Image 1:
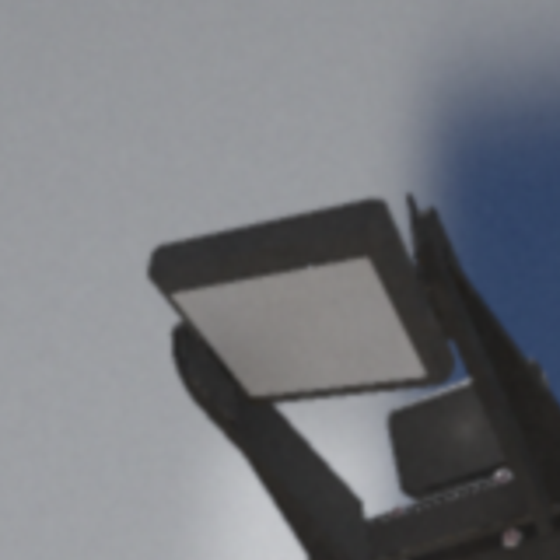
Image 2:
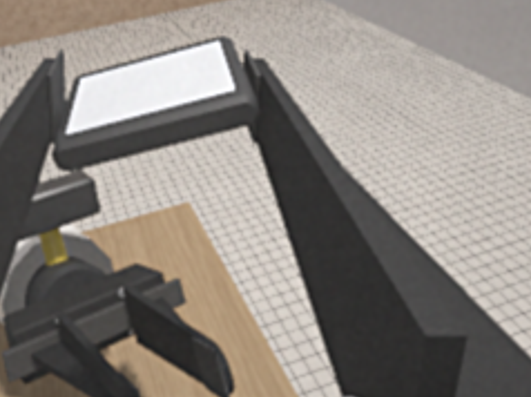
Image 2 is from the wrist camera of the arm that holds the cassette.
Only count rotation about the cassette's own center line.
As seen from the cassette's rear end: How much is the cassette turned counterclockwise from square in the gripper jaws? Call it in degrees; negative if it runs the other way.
16
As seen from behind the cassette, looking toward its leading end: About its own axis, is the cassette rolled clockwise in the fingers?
no
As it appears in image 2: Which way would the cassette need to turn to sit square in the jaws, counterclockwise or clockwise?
clockwise
